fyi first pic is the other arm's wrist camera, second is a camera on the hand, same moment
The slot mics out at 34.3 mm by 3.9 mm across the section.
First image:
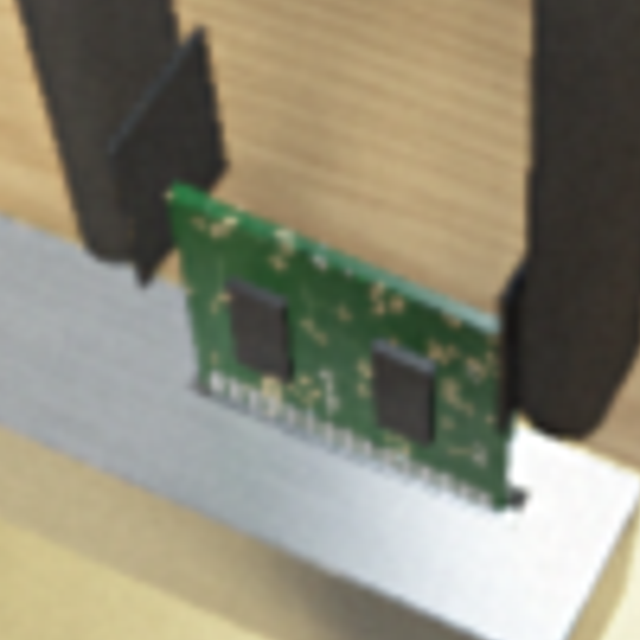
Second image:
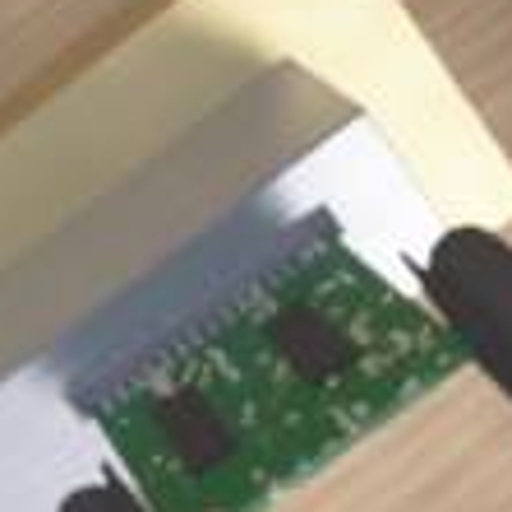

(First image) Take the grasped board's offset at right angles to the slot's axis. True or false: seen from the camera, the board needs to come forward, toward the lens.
False

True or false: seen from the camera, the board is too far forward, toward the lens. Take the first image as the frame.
True

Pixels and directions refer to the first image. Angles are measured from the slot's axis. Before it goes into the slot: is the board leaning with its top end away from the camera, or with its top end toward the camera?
toward

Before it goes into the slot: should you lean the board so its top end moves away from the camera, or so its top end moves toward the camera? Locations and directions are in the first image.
away
